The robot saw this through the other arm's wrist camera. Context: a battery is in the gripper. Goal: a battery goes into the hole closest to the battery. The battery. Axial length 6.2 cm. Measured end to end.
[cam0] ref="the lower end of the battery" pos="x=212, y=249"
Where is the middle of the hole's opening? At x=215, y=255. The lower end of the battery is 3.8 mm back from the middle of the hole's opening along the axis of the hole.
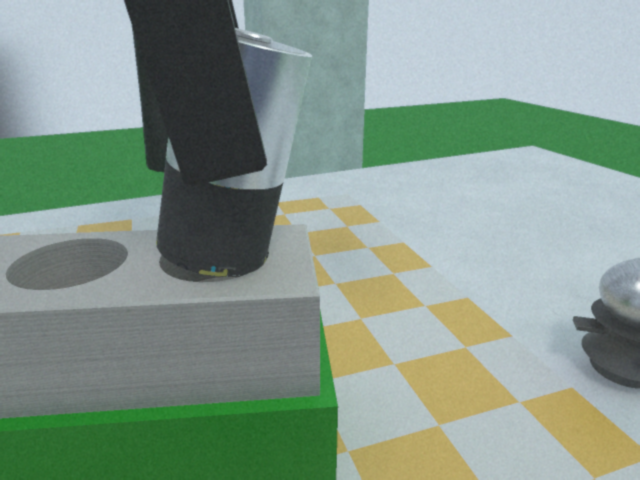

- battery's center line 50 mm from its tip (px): x=241, y=82
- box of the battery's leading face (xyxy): [156, 225, 265, 277]
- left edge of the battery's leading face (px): x=156, y=243
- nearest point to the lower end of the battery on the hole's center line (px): x=213, y=244
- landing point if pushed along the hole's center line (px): x=213, y=260
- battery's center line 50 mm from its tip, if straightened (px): x=195, y=76
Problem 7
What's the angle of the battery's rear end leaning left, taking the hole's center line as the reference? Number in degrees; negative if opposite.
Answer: -13.6
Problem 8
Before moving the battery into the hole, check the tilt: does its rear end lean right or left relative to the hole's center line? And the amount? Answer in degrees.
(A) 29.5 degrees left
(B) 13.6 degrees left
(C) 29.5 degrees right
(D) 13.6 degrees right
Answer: D
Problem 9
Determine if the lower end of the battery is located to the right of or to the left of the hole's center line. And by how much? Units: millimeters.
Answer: left, 0.5 mm
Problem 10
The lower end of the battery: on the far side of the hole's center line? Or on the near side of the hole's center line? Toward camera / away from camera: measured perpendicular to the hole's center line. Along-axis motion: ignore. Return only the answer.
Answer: near side
